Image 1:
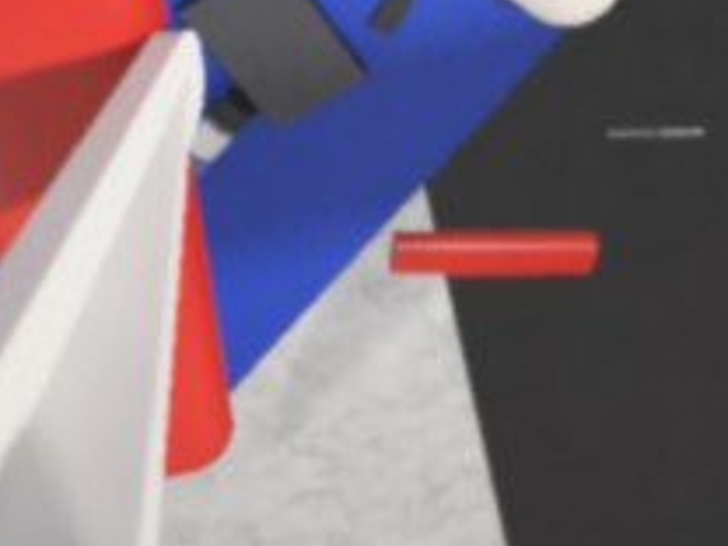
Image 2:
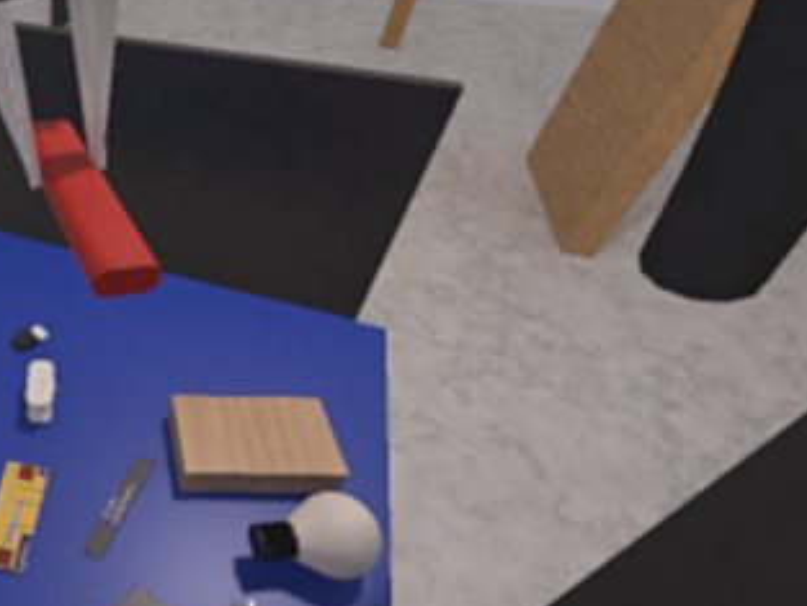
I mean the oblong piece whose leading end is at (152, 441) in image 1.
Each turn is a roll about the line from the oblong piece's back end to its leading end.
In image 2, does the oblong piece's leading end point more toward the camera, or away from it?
Toward
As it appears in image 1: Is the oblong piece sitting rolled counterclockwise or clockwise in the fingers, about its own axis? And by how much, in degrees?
Counterclockwise, 13°
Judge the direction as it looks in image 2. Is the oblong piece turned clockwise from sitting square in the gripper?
Yes
